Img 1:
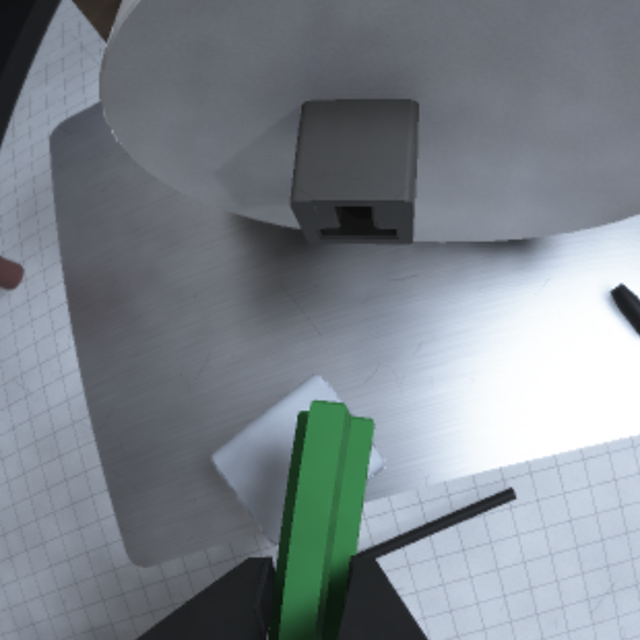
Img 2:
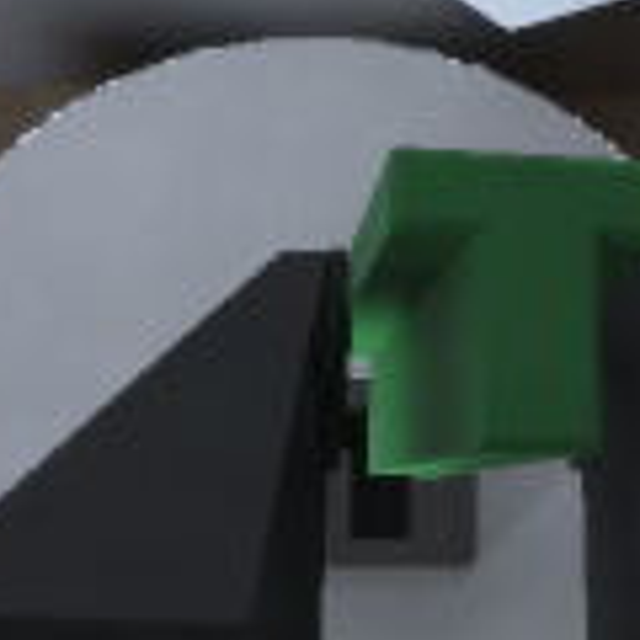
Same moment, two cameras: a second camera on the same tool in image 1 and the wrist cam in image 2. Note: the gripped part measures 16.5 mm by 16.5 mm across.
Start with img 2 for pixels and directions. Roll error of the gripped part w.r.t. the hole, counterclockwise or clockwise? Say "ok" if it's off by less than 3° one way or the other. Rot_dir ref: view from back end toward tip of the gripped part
ok

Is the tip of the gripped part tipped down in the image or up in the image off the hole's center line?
Up

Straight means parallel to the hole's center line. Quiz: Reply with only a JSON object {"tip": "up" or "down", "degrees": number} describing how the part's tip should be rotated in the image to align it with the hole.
{"tip": "down", "degrees": 8}

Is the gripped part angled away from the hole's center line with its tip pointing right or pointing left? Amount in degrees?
5° left

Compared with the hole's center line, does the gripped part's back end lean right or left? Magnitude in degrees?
5° right
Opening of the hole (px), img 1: [355, 223]
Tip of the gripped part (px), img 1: [334, 409]
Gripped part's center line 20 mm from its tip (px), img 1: [319, 504]
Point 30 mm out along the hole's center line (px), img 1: [347, 355]
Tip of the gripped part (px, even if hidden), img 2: [404, 394]
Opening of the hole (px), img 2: [381, 472]
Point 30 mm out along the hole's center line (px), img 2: [380, 429]
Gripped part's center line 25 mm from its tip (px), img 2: [434, 372]
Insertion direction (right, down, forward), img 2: [-0.06, 0.25, 0.97]
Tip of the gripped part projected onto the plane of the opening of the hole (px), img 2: [400, 460]
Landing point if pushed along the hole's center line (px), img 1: [345, 226]
